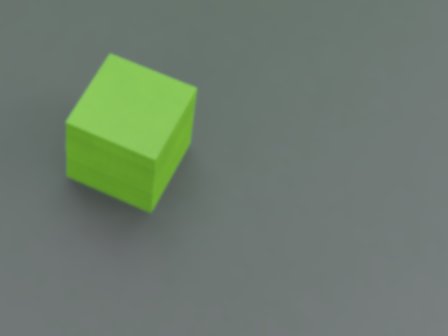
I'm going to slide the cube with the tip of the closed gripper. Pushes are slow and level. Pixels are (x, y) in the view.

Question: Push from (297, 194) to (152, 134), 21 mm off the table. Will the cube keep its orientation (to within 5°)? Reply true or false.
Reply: true

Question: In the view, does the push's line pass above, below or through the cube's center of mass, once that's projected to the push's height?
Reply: Through it

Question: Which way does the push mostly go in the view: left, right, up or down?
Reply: left
